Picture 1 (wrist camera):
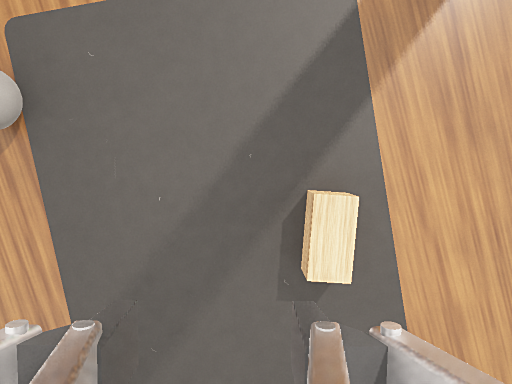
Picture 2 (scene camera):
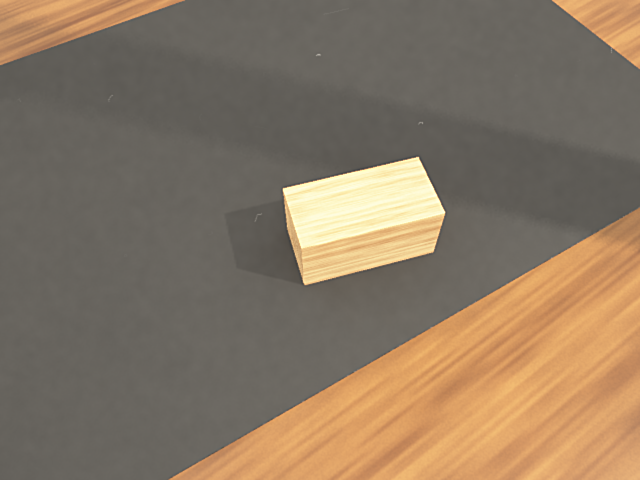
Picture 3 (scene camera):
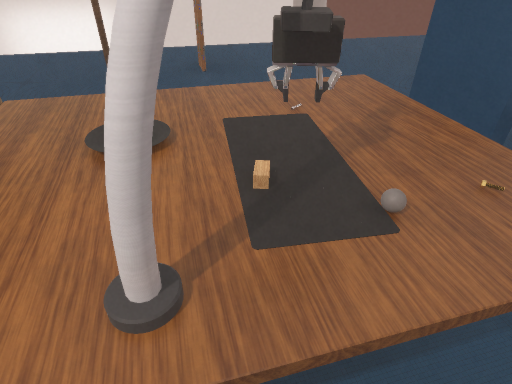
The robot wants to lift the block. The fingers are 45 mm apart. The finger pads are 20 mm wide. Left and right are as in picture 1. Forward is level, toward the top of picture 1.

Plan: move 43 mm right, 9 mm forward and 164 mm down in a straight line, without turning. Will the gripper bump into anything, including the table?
Yes.
